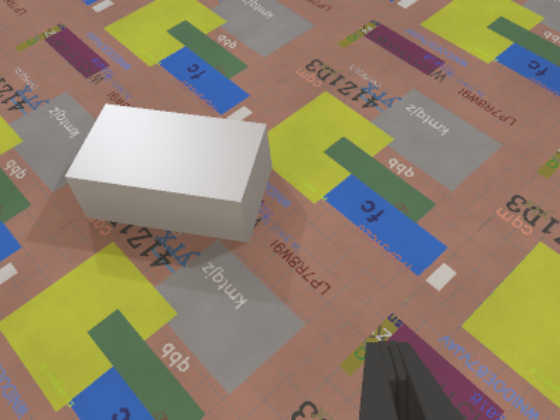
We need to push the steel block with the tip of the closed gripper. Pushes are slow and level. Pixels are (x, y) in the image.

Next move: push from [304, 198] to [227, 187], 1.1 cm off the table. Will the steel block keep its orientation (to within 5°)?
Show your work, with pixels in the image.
In the image, it goes mostly left.
The center of mass is at [175, 171]. Projected to the push's height, it's at [178, 180].
The push's line passes through the center of mass.
Pushing left, through the center of mass, slides it with almost no turn.
Answer: Yes.
